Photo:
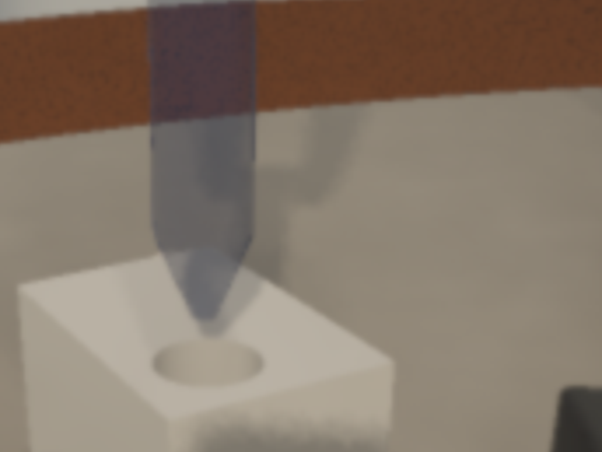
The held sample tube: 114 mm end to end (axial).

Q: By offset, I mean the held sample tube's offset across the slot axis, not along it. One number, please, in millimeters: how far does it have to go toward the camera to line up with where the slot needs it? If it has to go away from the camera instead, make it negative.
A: -3.3 mm

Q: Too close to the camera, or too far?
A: Too close.
